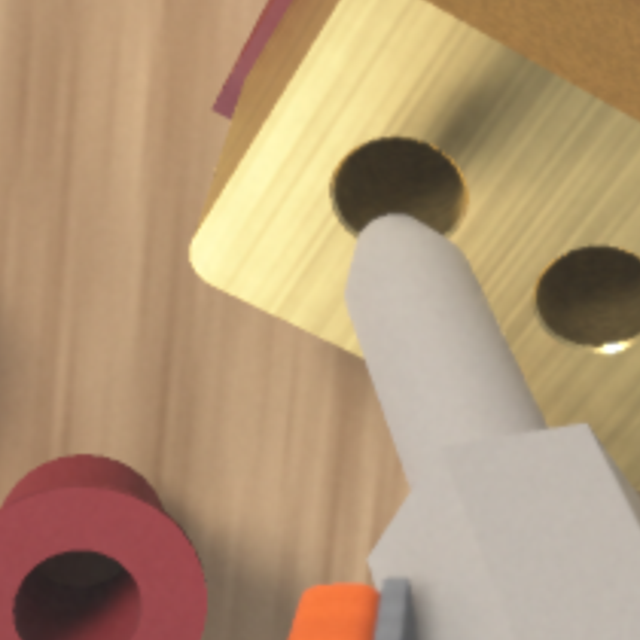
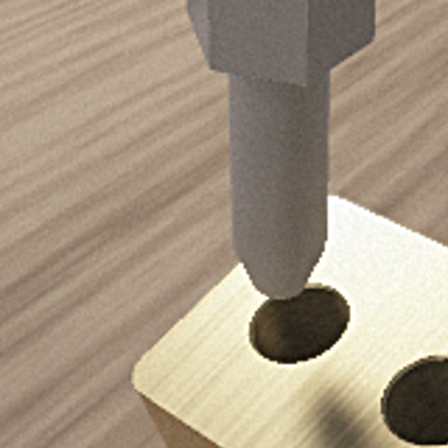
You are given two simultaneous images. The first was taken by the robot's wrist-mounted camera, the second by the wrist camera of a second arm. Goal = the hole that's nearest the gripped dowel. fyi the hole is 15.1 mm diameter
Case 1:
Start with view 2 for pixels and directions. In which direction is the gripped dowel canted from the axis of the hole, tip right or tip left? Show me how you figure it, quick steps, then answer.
Tip at (279, 278)
50 mm back along its center line: (278, 13)
If it were straight, that would be at (166, 20)
The difference has a component of 105.0 px right
At about 7.55 px/mm, that's 105.0 / 7.55 = 13.9 mm
Its rear end leans asin(13.9 / 50) = 16° that way, so its tip points left
Answer: left
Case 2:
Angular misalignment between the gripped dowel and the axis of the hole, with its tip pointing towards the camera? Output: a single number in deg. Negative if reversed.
-7
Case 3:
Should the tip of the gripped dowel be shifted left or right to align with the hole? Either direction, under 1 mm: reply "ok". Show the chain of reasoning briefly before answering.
Tip at (279, 278), hole at (299, 322)
Gap along the axis ≈ 10.0 mm
Pushed straight in, it lands at (299, 323)
Its miss has a component of 0.5 px left
Scale that way ≈ 6.6 px/mm
Offset = 0.5 / 6.6 = 0.1 mm
Answer: ok
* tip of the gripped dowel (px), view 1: (392, 247)
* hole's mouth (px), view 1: (399, 196)
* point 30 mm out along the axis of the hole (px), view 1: (374, 359)
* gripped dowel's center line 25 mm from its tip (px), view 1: (447, 379)
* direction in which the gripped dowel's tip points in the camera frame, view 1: [-0.28, -0.54, 0.80]
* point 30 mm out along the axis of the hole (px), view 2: (236, 180)
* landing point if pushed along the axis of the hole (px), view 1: (399, 197)
